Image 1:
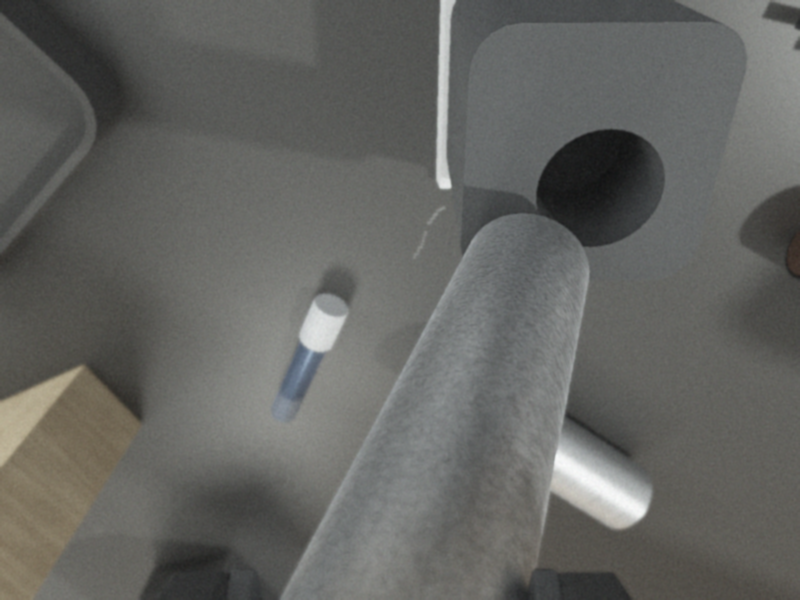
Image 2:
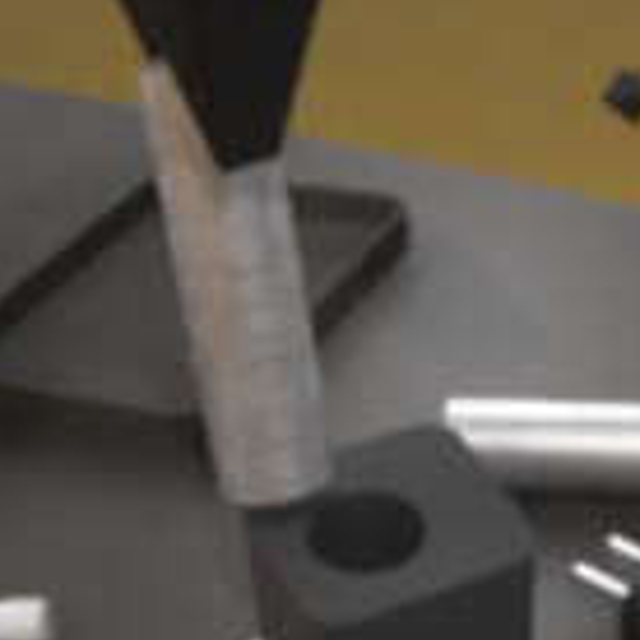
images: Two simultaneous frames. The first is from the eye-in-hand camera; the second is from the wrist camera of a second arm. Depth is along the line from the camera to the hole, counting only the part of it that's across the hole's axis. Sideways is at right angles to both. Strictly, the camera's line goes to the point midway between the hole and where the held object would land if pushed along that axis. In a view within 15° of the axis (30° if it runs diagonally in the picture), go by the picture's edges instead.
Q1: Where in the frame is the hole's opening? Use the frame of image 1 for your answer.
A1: (599, 191)
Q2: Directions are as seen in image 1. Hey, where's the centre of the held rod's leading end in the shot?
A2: (525, 270)
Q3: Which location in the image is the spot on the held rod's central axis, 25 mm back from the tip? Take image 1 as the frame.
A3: (498, 346)
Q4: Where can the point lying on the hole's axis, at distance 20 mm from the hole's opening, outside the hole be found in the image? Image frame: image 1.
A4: (632, 243)
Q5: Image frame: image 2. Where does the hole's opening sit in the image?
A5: (366, 531)
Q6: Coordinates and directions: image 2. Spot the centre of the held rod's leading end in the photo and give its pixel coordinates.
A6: (278, 479)
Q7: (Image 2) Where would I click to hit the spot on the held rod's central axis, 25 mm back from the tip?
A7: (254, 357)
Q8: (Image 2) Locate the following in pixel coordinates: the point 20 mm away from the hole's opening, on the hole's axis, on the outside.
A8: (360, 452)
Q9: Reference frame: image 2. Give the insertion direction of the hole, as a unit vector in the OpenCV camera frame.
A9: [-0.01, 0.75, 0.67]
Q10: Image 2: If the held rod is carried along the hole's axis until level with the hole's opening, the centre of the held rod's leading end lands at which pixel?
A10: (281, 508)
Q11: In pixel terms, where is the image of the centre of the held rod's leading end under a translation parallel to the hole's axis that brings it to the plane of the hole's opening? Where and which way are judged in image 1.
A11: (519, 250)
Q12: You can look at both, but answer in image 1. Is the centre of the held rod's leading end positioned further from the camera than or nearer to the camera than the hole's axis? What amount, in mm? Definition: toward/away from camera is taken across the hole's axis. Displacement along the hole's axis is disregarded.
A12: 4.4 mm further
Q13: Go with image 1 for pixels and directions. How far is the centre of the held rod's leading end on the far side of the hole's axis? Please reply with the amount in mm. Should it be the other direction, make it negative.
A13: 4.4
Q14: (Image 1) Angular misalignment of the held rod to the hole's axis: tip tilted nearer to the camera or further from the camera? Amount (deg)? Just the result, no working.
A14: 10 degrees further
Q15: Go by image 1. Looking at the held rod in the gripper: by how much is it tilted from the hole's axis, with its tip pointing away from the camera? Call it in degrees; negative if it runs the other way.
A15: 10
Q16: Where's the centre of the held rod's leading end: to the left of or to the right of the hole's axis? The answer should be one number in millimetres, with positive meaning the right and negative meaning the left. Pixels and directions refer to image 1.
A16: -17.8
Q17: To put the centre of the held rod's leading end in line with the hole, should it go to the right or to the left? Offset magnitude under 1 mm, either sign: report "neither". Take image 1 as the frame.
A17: right
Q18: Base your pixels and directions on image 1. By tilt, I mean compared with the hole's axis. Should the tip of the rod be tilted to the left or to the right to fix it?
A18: The tip should be tilted to the left.
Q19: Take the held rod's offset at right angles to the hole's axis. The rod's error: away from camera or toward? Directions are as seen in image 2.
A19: Away from the camera.
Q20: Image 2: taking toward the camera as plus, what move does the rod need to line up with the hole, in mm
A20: +9.0 mm
